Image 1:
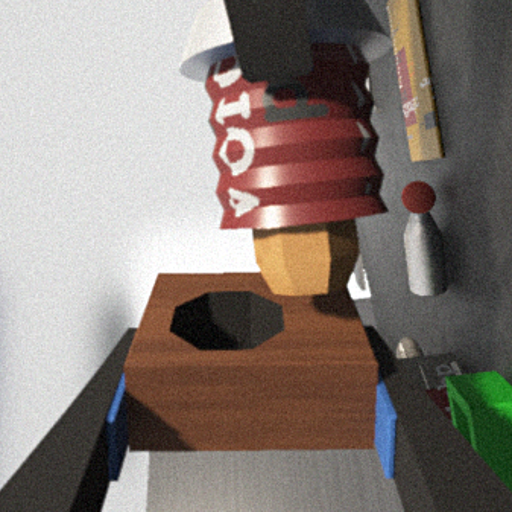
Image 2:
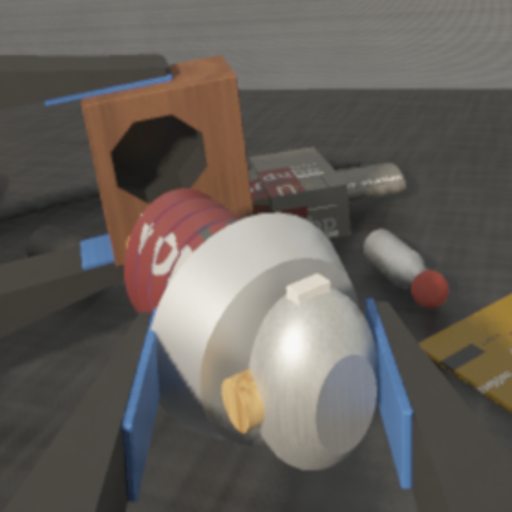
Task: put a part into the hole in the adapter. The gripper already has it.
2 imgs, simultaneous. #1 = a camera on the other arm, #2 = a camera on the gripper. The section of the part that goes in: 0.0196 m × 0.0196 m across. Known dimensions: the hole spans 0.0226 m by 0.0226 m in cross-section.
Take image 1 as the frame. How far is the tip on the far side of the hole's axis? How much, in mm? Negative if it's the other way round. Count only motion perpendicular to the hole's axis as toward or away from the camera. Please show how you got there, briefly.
Image 1: tip at x=310, y=287, hole at x=227, y=317
Image 2: tip at x=157, y=239, hole at x=160, y=159
Let g be the gap along the axis, d the offset away from image 1's camera, and s the offset to the right in image 1
s ≈ 16.3 mm
In image 1 it looks 5.0 mm out along the axis: 0.87 g + 0.5 d - 0.04 s = 5.0
In image 2 it looks -5.9 mm across the axis (right is positive): 0.99 d - 0.14 s = -5.9
Solving: g = 8.6 mm, d = -3.7 mm
So: -3.7

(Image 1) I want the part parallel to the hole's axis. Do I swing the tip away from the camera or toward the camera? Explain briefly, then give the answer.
If it were straight, the part would be seen about 63° from end-on
It's seen about 80° from end-on
Its back end leans 80 - 63 = 17° away from the camera, so its tip points toward the camera
So: away

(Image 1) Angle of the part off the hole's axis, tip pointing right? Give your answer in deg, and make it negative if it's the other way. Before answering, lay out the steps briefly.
Tip at x=310, y=287
30 mm back along its center line: x=292, y=132
If it were straight, that would be at x=312, y=133
The difference has a component of 17.0 px left
At about 5.31 px/mm, that's 17.0 / 5.31 = 3.2 mm
Its back end leans asin(3.2 / 30) = 6° that way, so its tip points right
So: 6
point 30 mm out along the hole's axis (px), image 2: x=179, y=222
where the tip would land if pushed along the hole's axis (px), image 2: x=153, y=220
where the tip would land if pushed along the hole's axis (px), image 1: x=310, y=328

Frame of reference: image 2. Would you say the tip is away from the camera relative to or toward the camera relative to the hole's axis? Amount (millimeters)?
away, 15.9 mm

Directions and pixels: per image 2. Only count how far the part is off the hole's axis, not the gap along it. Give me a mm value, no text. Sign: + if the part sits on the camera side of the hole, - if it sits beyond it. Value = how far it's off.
-15.9

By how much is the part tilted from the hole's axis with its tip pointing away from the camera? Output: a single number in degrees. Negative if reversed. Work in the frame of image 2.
5

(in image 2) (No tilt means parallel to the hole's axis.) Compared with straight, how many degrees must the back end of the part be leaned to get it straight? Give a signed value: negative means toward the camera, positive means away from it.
+5°

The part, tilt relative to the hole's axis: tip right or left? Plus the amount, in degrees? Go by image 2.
left, 18°

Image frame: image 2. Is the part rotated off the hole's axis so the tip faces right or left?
left
